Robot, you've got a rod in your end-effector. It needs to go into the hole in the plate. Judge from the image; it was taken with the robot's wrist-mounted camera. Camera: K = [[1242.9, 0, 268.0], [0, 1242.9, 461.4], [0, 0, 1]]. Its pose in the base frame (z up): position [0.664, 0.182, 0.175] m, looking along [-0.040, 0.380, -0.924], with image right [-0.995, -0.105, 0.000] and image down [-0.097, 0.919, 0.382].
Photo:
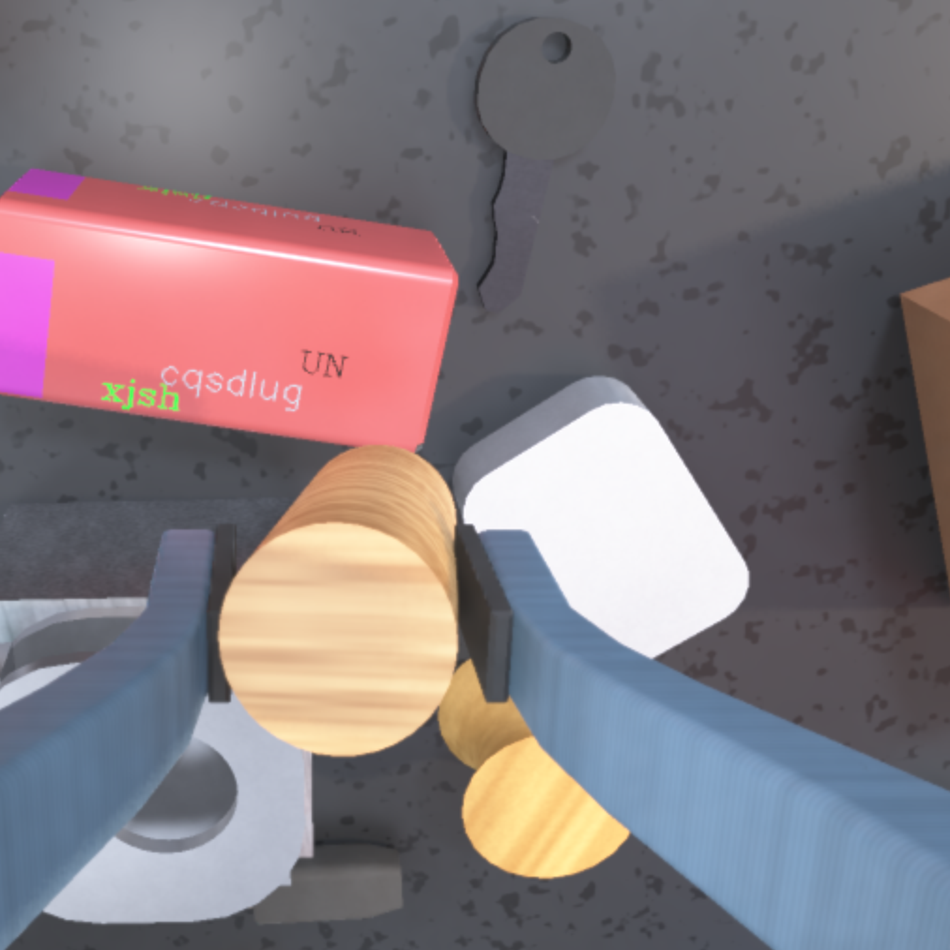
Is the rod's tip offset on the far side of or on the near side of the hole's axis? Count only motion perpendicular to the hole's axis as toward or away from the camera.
near side
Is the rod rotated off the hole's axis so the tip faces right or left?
right
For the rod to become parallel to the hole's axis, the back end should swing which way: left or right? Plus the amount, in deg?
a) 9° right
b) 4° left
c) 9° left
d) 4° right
a
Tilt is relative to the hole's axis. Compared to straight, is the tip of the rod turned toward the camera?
No
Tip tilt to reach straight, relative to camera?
15° toward the camera.
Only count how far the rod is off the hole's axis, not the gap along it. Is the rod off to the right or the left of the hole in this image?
The right
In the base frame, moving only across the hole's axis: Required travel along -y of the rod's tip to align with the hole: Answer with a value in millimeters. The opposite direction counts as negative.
-43
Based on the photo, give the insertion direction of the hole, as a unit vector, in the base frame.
[0.00, 0.00, -1.00]
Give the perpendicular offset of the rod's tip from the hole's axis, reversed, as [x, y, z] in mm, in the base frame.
[21.3, 43.4, 0.0]
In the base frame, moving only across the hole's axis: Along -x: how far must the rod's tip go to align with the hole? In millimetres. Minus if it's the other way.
-21
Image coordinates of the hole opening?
[163, 793]
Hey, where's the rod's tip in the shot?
[378, 520]
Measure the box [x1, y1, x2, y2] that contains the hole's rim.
[89, 731, 237, 852]
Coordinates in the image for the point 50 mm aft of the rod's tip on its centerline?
[337, 637]
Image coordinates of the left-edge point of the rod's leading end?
[302, 518]
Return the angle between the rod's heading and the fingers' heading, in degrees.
13°
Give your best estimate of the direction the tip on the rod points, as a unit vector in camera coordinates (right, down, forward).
[0.15, -0.12, 0.98]
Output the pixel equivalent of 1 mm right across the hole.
7.8
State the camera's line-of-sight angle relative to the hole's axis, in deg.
38°
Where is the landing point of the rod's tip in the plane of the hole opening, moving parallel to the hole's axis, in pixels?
[374, 502]
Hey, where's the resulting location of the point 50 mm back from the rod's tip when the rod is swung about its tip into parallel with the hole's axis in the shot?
[432, 804]
